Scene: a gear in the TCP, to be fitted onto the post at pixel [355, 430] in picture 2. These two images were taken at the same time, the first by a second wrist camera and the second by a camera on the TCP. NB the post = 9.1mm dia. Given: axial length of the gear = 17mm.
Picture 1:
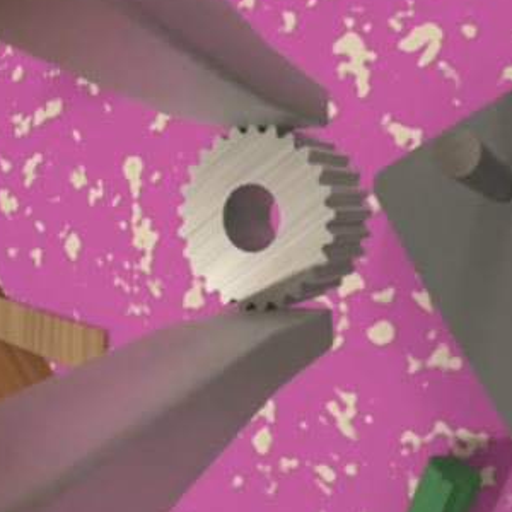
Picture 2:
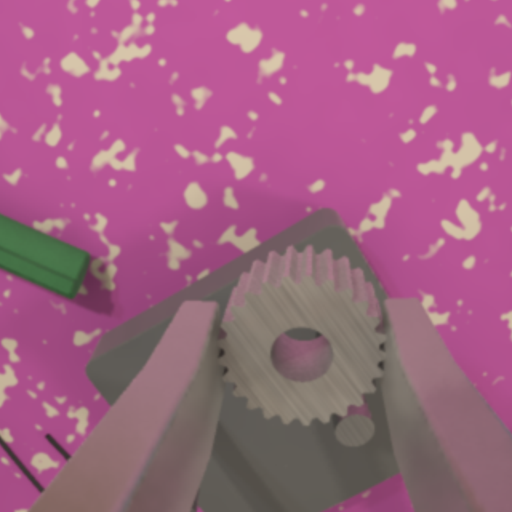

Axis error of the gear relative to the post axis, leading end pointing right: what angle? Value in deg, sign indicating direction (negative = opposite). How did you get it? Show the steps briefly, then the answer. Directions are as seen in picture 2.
Leading end at (303, 316)
10 mm back along its center line: (302, 338)
If it were straight, that would be at (307, 338)
The difference has a component of 4.7 px left
At about 5.25 px/mm, that's 4.7 / 5.25 = 0.9 mm
Its rear end leans asin(0.9 / 10) = 5° that way, so its leading end points right
Answer: 5

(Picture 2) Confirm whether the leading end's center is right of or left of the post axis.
left

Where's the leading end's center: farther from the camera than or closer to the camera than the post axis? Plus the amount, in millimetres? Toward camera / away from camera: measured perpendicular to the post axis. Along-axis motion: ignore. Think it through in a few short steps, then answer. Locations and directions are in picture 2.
Picture 2: leading end at (303, 316), post at (355, 430)
Picture 1: leading end at (296, 216), post at (456, 152)
Let g be the gap along the axis, d the offset away from picture 2's camera, and s the offset to the right in picture 2
s ≈ -5.3 mm
In picture 2 it looks -25.4 mm out along the axis: 0.59 g + 0.81 d + 0.02 s = -25.4
In picture 1 it looks 17.5 mm out along the axis: 0.28 g - 0.64 d + 0.71 s = 17.5
Solving: g = 1.7 mm, d = -32.5 mm
Answer: 32.5 mm closer
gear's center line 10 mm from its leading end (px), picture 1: (270, 217)
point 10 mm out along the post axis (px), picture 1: (442, 142)
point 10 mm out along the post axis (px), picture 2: (361, 456)
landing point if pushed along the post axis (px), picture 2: (303, 313)
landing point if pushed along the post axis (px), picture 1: (299, 217)
